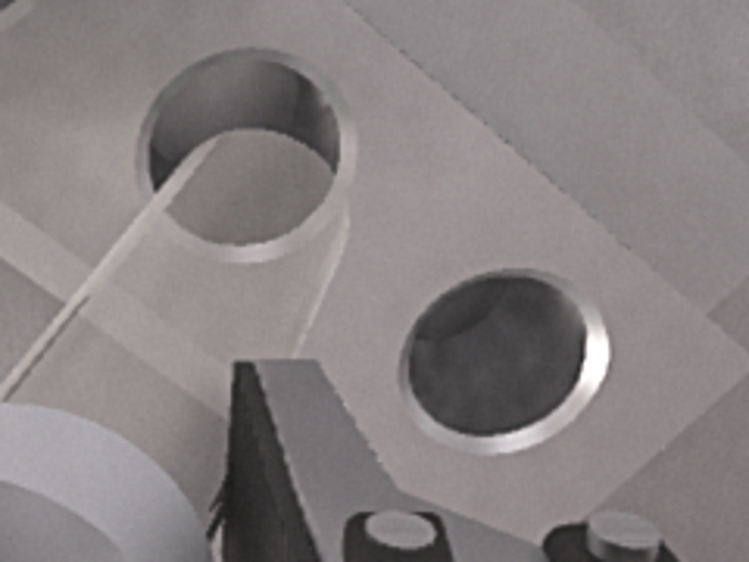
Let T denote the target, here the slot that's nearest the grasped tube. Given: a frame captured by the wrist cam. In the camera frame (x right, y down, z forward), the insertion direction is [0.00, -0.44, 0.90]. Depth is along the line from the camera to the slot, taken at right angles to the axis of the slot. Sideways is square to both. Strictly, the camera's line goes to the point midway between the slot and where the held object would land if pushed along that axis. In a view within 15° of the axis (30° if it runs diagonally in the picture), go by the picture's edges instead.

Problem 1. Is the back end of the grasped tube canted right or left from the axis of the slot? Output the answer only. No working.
Left
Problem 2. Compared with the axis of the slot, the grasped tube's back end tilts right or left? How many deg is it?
Left, 21 deg
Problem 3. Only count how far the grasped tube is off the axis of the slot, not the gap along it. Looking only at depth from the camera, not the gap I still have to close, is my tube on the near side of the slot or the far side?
It's on the far side.
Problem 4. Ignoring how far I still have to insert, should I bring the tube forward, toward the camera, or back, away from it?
I should bring it forward.
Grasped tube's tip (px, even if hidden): (257, 214)
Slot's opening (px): (246, 159)
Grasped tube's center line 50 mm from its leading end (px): (142, 401)
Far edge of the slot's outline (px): (282, 241)
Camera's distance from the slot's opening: 18.6 cm
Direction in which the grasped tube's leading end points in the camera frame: [0.36, -0.47, 0.80]
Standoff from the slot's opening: 14.2 mm
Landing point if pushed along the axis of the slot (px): (243, 181)
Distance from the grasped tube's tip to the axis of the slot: 3.3 mm
